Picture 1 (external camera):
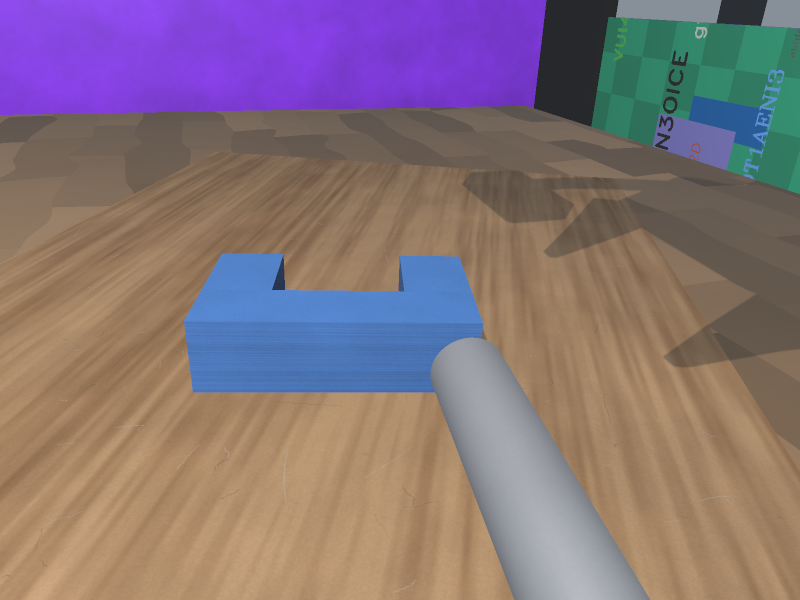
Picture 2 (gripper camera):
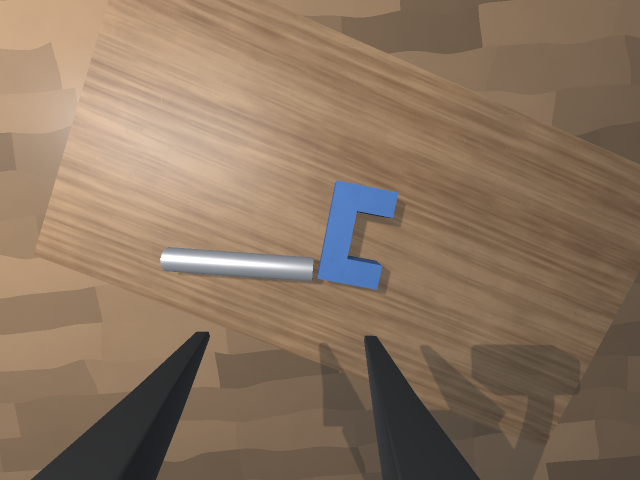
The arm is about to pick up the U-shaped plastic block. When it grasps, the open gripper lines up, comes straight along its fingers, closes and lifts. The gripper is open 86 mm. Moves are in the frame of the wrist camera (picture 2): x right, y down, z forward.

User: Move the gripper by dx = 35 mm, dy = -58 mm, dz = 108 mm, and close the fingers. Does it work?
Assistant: Yes.
